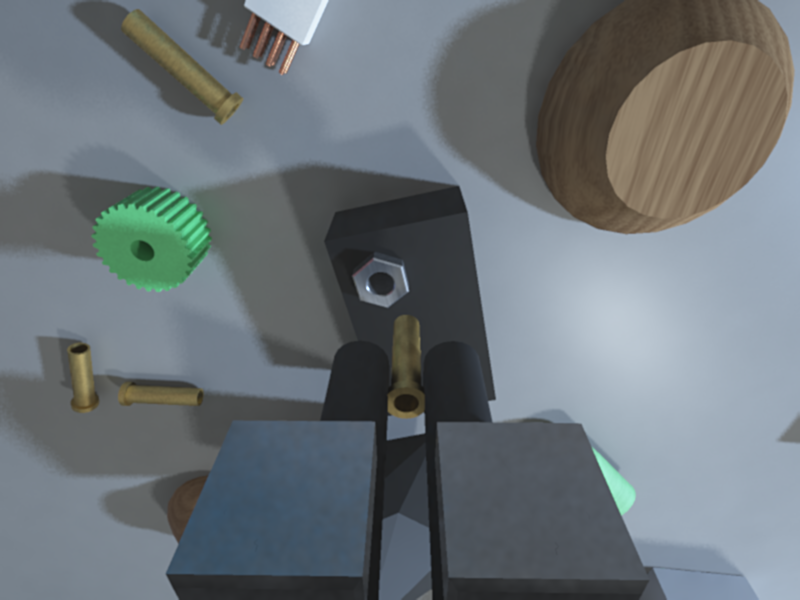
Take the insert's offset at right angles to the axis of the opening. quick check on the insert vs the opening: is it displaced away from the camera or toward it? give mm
away from the camera, 8.3 mm
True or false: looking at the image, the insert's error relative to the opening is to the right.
True
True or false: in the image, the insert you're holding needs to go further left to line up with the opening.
True
